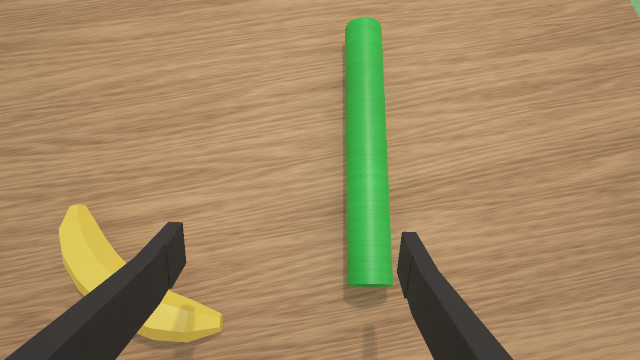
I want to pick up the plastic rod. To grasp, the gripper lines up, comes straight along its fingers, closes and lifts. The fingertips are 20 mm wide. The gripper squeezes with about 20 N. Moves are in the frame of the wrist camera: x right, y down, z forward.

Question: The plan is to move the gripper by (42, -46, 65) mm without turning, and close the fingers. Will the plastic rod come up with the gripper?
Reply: No

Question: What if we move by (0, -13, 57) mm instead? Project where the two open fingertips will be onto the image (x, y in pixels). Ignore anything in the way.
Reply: (218, 204) and (379, 211)

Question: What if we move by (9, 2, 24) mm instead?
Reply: (220, 240) and (408, 248)

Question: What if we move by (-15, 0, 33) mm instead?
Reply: (177, 233) and (357, 240)

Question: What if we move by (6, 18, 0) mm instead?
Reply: (199, 286) and (414, 295)

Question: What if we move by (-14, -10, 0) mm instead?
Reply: (152, 219) and (366, 228)

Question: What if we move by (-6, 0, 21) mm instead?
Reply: (187, 236) and (377, 244)
